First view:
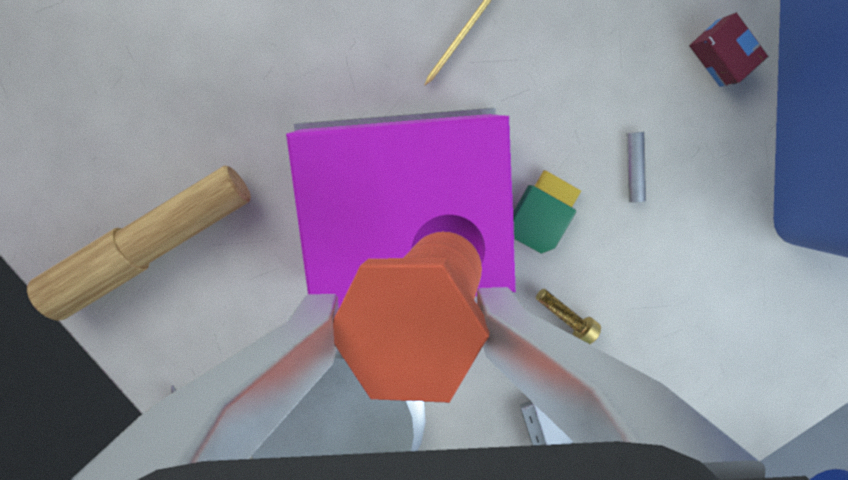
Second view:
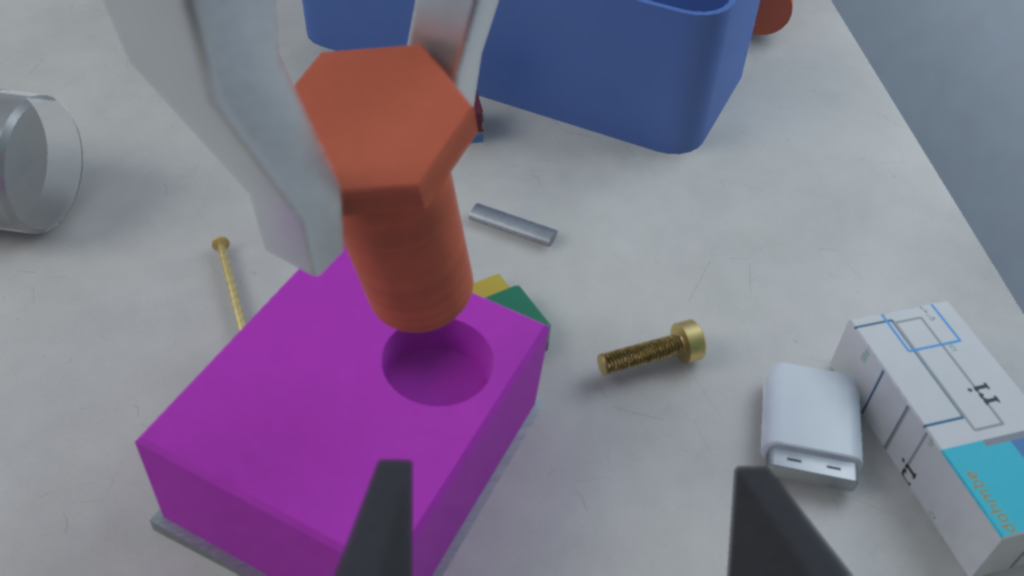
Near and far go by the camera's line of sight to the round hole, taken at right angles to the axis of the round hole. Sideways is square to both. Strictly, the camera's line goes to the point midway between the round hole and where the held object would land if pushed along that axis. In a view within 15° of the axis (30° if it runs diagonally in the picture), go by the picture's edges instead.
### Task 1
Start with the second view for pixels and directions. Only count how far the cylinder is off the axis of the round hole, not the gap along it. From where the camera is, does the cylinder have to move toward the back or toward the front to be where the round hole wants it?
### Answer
back

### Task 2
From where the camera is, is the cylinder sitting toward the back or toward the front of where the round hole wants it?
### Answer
front

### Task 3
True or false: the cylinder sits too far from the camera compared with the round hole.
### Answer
False

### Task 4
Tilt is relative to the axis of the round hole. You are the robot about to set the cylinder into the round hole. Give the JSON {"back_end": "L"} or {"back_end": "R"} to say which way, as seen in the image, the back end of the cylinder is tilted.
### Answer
{"back_end": "L"}

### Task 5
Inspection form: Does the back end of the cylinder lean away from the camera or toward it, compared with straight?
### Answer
The back end leans 12.0° toward the camera.

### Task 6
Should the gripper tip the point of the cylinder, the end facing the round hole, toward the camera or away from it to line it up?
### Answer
Toward the camera

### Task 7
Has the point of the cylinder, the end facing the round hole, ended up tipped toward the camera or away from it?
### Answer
Away from it

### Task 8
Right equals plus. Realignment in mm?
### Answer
5.9 mm

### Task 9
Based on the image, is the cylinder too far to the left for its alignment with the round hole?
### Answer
Yes

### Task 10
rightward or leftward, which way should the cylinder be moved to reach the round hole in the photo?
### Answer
rightward
